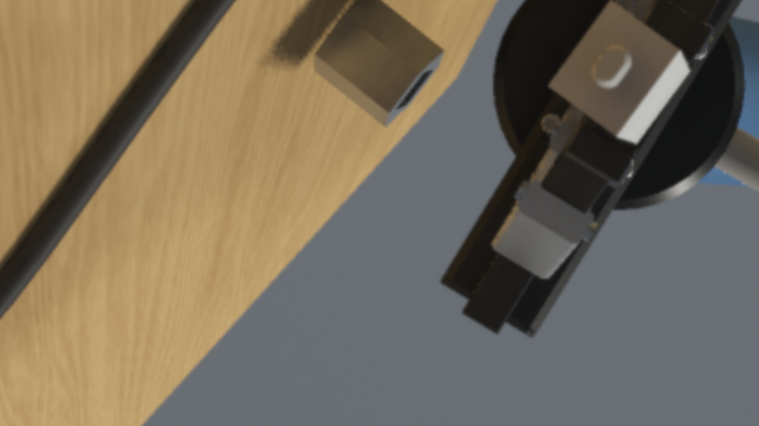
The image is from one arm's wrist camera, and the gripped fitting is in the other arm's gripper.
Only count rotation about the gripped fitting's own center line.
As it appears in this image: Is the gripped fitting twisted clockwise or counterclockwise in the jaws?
Clockwise
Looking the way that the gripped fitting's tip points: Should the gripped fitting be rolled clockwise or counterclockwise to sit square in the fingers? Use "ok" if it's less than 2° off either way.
Clockwise
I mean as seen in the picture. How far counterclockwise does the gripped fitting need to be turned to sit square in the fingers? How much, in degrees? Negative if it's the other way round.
+5
